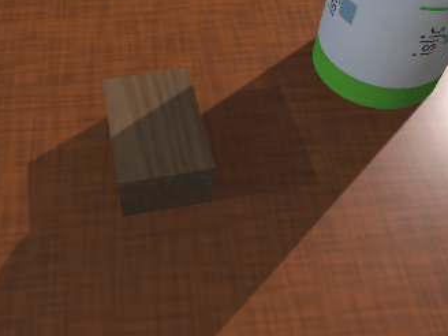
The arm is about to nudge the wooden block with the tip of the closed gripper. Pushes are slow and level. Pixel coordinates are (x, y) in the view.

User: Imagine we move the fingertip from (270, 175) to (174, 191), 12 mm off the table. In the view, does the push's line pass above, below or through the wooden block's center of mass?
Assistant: Below it

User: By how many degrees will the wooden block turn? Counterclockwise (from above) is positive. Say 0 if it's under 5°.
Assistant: -44
